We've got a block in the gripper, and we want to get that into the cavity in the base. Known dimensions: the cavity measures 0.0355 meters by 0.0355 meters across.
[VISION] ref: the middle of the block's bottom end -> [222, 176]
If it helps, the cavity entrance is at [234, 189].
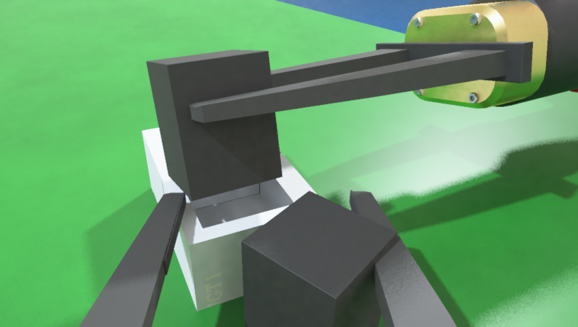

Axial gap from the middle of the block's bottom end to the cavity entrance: 6.9 mm
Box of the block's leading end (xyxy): [168, 157, 282, 201]

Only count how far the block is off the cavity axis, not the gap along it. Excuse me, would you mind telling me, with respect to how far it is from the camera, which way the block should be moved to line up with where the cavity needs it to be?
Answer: Farther from the camera

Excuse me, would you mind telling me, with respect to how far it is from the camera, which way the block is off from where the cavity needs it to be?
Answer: Too near the camera

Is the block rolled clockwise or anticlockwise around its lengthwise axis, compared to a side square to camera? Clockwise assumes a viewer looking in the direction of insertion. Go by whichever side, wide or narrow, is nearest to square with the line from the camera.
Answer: Anticlockwise
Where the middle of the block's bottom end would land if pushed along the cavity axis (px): [223, 191]
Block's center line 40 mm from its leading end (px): [206, 69]

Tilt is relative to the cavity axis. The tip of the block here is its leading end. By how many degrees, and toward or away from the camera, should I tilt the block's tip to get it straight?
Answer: 16 degrees, away from the camera.
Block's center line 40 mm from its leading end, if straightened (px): [216, 76]
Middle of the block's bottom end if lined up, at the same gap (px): [233, 174]

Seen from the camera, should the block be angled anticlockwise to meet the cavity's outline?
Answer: No

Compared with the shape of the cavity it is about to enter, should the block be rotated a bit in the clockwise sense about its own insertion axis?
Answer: Yes
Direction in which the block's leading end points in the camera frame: [0.10, 0.95, 0.30]
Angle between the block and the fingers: 90 deg

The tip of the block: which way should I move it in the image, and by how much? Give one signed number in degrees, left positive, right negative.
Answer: 5°

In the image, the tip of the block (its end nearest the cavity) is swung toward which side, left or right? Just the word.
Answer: right
